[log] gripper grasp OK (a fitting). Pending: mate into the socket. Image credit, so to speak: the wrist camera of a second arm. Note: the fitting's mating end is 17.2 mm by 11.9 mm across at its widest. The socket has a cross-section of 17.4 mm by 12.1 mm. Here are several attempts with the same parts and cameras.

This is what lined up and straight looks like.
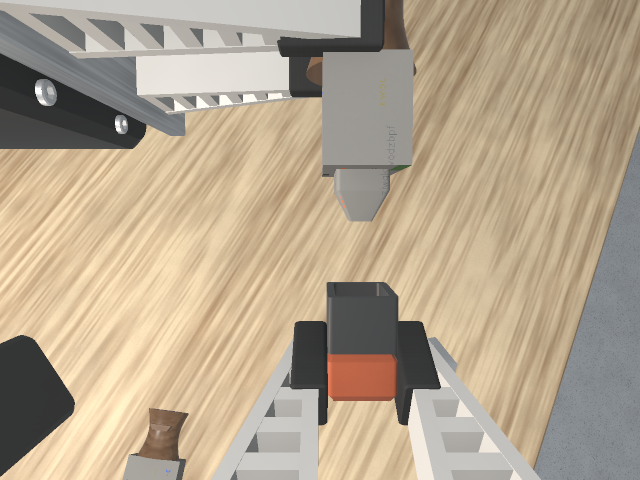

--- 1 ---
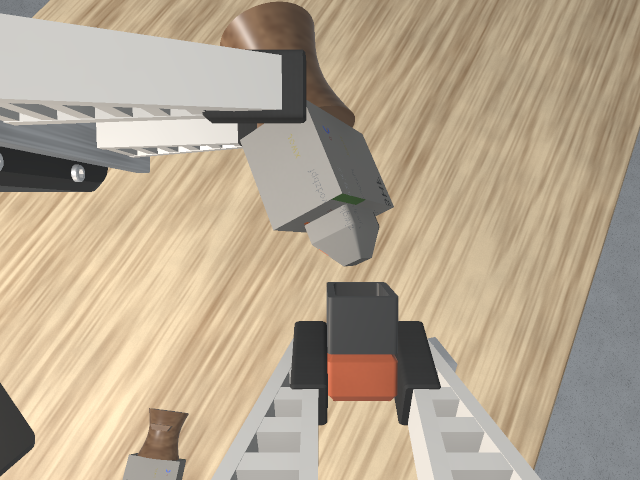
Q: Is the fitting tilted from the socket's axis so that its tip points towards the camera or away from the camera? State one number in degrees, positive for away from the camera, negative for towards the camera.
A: -14.4
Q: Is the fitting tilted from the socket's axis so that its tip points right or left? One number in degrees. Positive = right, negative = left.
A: 22.2
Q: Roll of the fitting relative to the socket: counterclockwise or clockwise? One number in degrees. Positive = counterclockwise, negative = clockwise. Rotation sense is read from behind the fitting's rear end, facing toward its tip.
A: -26.1
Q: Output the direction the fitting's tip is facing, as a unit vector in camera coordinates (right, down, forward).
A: [0.36, 0.91, -0.20]

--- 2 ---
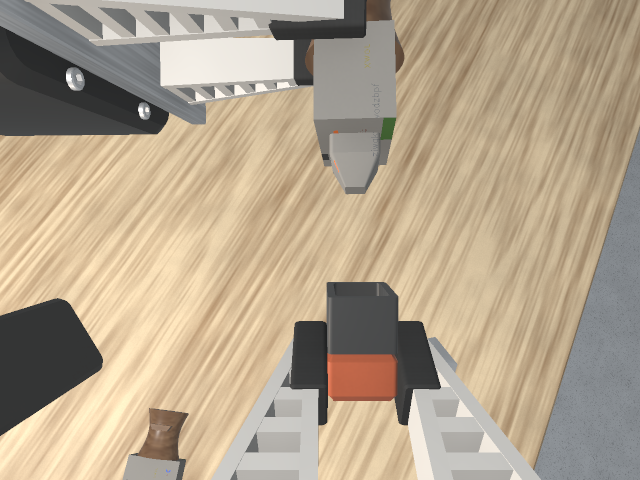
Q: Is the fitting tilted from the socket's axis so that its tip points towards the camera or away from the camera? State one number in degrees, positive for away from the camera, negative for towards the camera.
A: -12.0
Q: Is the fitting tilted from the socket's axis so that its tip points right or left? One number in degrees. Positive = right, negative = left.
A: 0.8
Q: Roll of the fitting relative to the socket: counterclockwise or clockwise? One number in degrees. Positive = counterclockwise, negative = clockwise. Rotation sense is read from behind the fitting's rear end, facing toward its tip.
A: -4.6
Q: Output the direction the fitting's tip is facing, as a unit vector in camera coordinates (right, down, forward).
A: [0.00, 0.99, -0.14]

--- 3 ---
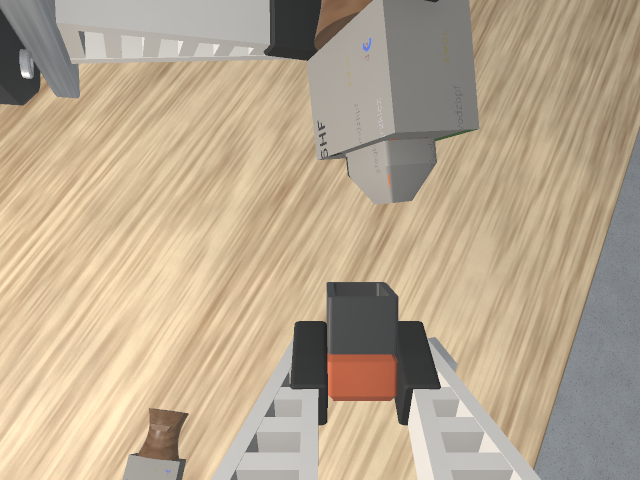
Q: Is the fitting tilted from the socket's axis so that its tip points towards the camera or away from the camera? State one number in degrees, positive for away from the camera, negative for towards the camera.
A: 1.1
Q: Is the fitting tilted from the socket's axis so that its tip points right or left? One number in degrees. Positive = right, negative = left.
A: 6.0
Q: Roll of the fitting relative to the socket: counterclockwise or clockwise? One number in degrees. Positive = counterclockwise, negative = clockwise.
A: 23.0
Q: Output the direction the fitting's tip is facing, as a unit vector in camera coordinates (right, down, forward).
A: [0.11, 0.99, 0.07]

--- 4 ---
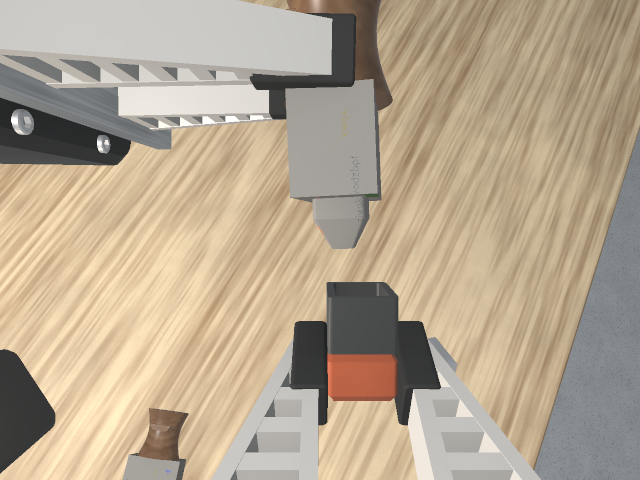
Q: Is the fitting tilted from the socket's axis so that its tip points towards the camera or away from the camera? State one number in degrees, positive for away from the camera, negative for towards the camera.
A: -1.7
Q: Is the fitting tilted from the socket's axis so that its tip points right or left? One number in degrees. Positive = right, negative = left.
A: 2.5
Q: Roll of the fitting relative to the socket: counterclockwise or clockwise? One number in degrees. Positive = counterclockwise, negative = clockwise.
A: -9.0
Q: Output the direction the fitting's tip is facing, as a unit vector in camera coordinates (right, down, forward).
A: [0.04, 1.00, 0.04]

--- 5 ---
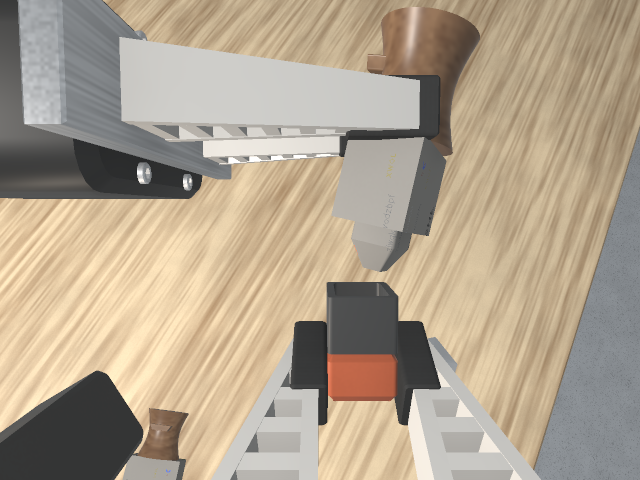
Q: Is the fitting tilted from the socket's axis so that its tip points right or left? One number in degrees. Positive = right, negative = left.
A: -12.3
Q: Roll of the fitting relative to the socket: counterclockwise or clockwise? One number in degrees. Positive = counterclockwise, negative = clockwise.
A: -24.0
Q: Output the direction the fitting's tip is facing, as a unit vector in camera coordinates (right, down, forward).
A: [-0.21, 0.97, 0.07]

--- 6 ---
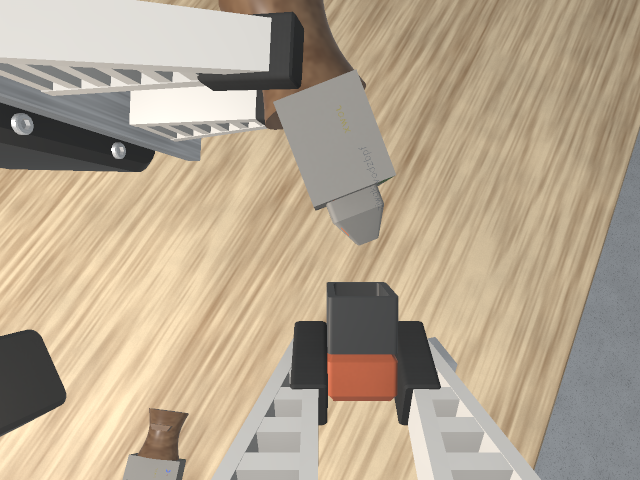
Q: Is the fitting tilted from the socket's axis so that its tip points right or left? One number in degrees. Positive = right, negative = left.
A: 21.2
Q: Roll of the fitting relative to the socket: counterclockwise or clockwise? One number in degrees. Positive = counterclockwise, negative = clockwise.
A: 0.2
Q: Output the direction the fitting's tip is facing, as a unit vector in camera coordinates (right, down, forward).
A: [0.36, 0.93, 0.04]
